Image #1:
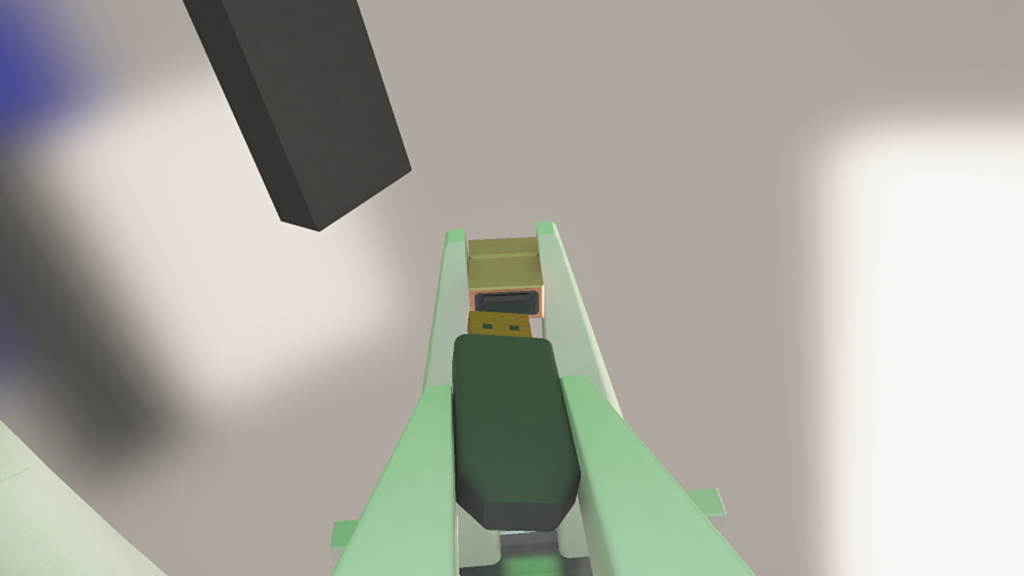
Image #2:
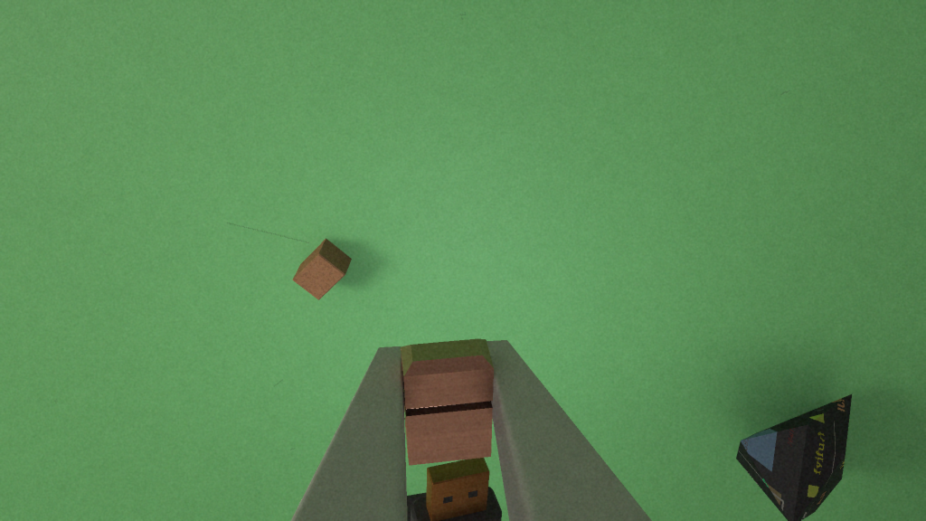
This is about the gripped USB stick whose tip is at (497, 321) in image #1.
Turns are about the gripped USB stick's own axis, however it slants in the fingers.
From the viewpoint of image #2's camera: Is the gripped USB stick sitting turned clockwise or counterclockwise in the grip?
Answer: Counterclockwise
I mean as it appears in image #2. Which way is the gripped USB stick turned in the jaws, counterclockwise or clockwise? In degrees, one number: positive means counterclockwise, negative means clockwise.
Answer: +9
